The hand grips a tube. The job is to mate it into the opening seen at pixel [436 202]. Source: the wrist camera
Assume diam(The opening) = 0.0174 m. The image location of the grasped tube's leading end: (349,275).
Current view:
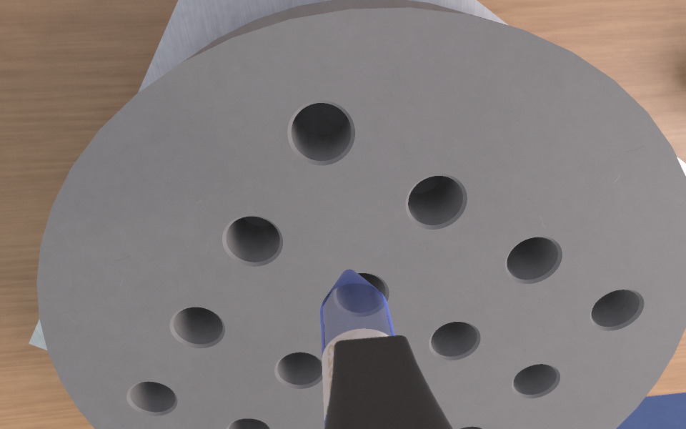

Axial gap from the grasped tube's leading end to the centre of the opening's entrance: 33.8 mm
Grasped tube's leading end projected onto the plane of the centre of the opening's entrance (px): (342,212)
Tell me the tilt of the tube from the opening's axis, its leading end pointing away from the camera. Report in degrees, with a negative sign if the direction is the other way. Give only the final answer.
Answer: 0
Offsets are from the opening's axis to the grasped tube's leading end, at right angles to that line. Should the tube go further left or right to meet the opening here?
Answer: right
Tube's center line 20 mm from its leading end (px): (357,330)
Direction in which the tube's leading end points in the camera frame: [-0.06, -0.46, 0.88]
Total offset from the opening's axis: 29.5 mm
